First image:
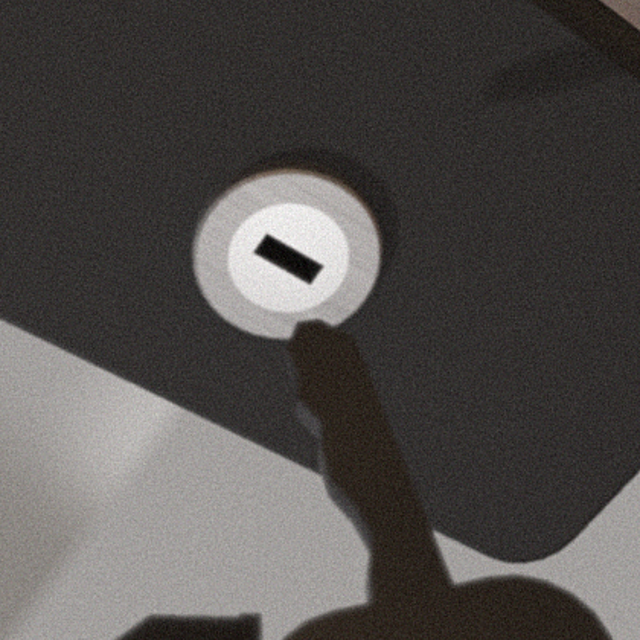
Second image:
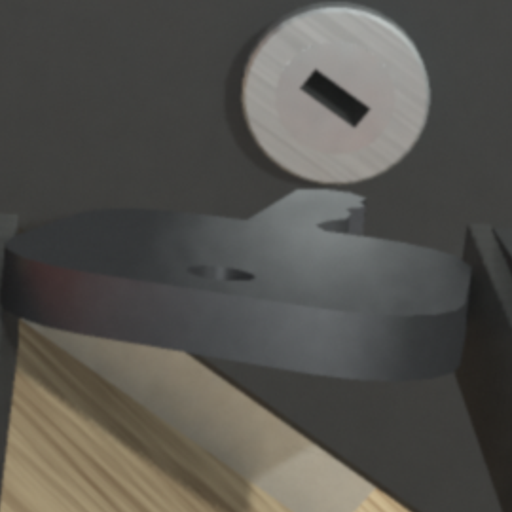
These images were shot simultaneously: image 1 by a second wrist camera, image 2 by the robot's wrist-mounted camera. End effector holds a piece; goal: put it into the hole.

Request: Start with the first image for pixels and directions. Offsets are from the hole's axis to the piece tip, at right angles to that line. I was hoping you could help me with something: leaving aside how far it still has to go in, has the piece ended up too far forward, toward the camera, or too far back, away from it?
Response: forward

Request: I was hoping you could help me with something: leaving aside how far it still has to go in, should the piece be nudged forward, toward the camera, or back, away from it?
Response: back

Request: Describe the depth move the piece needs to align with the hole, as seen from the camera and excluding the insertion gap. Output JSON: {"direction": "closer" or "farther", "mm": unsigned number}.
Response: {"direction": "farther", "mm": 3.5}

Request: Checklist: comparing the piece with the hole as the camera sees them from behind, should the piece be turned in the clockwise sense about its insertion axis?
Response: Yes

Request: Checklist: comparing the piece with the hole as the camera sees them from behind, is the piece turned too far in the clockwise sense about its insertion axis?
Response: No

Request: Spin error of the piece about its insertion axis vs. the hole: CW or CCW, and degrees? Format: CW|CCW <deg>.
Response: CCW 33

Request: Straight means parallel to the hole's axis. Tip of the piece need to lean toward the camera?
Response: No

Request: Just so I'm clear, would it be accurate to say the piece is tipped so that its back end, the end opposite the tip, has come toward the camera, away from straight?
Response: No

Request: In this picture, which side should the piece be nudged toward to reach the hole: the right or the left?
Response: It should be nudged toward the left.

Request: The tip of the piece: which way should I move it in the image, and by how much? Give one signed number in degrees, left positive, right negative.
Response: -9°

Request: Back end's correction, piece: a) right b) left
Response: b
